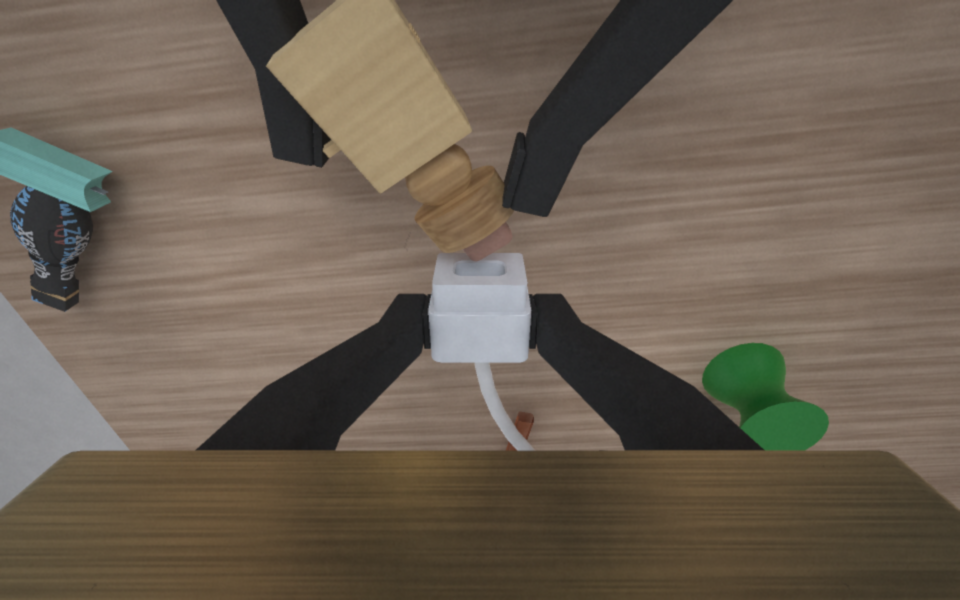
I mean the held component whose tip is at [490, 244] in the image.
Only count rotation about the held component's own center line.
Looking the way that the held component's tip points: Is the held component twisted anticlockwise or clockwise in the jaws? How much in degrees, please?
17.7 degrees anticlockwise

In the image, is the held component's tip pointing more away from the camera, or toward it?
Away
